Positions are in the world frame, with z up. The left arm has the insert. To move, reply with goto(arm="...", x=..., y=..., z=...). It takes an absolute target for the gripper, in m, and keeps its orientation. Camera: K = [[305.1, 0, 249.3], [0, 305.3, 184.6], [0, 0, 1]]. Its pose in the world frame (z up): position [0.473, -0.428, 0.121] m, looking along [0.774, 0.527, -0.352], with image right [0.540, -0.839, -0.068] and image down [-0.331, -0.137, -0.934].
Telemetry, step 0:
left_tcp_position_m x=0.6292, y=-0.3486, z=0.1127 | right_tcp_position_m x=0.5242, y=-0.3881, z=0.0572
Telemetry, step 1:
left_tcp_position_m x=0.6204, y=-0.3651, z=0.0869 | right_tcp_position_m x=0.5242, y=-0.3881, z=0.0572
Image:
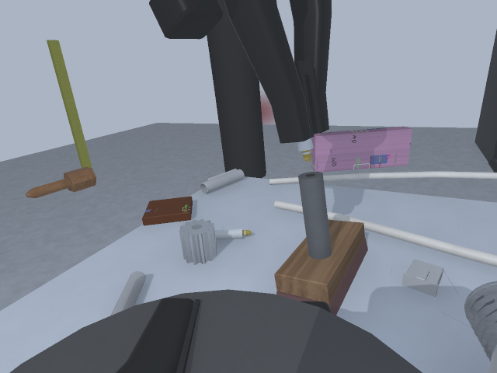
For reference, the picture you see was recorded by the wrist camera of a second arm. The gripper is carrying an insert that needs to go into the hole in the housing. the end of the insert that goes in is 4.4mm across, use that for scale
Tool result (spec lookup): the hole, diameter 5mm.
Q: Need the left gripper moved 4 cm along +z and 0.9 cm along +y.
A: goto(arm="left", x=0.6204, y=-0.3561, z=0.1269)
